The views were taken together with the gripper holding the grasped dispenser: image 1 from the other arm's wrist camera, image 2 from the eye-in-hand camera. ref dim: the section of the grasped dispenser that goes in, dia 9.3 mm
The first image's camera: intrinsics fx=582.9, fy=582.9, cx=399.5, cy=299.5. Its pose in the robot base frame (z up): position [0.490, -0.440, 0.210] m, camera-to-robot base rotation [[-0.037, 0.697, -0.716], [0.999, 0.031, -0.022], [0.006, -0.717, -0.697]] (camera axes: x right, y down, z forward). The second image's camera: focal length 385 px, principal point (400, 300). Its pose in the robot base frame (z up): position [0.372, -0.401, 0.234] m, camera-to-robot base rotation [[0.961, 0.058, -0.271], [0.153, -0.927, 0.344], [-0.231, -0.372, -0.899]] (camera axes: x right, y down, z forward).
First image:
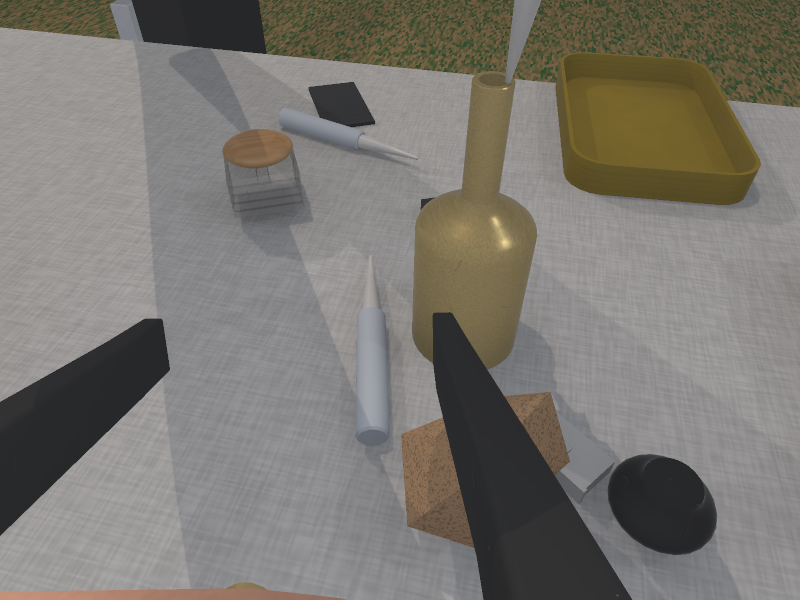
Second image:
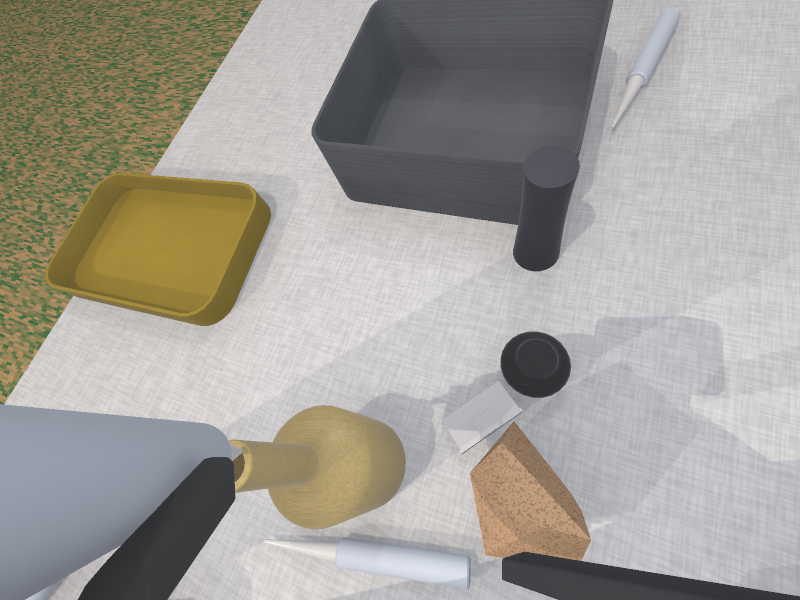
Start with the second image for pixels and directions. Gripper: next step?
Tilt the grasped dispenser's tail end 3° toward the top of the picture and 25° away from the viewer, pivoting on its leading end. Move the grasped dispenser 4.1 mm toward the bottom of the picture and 2.8 mm away from the viewer. Then guide it straight in.
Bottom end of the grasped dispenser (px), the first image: (507, 81)
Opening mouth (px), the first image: (493, 79)
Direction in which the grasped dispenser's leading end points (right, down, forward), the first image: [0.00, 0.36, 0.93]
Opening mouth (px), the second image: (229, 466)
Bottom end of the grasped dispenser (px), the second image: (239, 451)
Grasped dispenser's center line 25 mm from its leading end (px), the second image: (218, 455)
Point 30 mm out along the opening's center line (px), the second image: (144, 468)
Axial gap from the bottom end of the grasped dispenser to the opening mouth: 0.5 mm
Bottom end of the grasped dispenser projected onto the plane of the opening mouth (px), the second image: (240, 451)
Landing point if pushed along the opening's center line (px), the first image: (507, 82)
